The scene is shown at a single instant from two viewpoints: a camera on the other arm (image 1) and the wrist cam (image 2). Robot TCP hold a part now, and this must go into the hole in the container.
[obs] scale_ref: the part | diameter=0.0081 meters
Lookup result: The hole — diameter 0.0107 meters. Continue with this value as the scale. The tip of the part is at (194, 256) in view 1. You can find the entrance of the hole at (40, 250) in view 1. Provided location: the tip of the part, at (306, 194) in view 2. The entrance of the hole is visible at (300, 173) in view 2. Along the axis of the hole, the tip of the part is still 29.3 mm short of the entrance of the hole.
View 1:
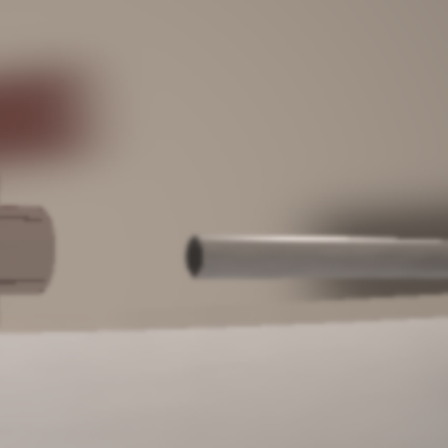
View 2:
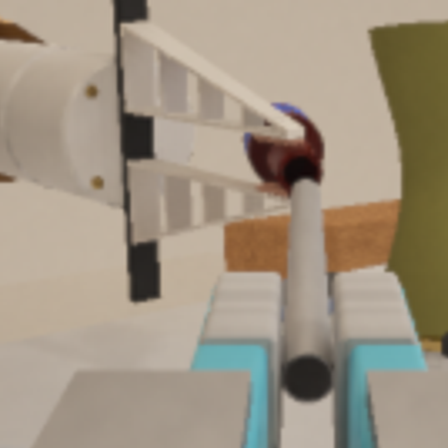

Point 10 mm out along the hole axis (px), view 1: (94, 251)
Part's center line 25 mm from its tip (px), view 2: (306, 211)
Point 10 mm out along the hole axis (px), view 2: (303, 179)
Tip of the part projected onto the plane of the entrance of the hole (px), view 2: (295, 176)
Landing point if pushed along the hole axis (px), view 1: (43, 255)
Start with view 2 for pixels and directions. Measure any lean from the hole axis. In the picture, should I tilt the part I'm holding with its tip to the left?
Yes
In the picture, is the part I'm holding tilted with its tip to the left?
No
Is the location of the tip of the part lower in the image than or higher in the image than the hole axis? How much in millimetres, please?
0.8 mm lower
